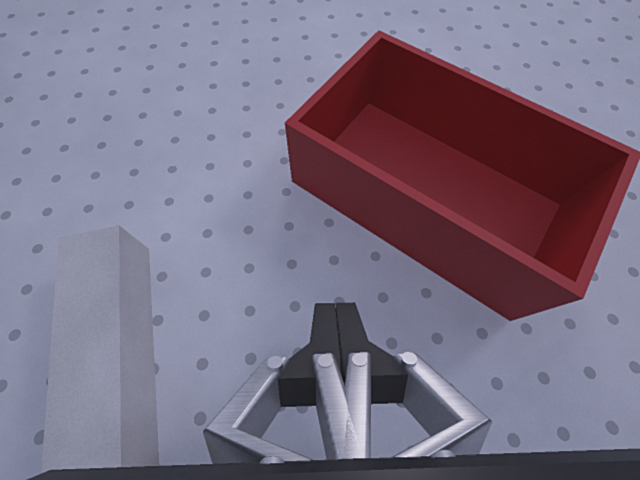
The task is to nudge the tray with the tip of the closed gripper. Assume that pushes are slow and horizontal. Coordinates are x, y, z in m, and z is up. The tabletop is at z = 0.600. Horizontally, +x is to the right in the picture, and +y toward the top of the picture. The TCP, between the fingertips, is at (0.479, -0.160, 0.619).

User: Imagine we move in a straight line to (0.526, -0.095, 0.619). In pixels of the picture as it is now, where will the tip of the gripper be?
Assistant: (431, 179)

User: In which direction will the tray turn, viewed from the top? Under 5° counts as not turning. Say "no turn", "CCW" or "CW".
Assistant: no turn
